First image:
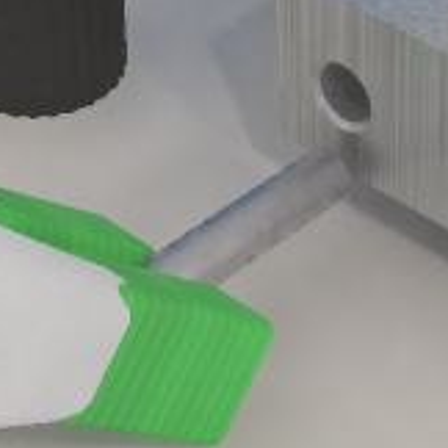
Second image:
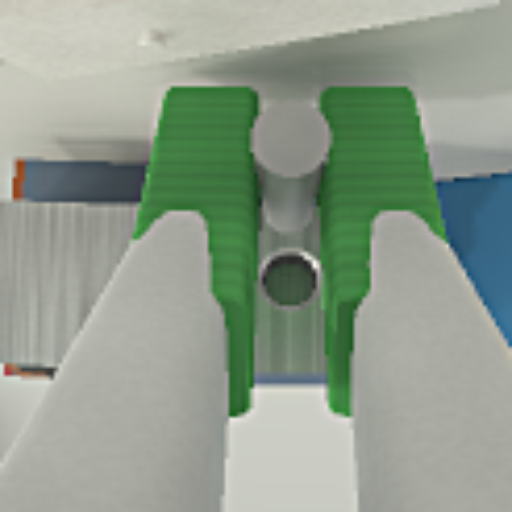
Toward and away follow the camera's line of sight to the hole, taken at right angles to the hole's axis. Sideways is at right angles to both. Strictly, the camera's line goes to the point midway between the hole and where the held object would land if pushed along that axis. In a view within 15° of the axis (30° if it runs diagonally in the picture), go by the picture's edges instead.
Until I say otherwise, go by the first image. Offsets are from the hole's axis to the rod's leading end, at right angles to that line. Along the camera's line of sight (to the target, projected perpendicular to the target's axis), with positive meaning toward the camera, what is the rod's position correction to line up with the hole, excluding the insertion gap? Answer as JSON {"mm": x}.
{"mm": 7.2}
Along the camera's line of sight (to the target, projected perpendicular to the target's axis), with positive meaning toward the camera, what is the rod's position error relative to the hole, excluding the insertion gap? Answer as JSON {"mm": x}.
{"mm": -7.2}
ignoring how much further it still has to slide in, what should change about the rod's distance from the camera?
make it closer
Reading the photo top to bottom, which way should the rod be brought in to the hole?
Toward the top
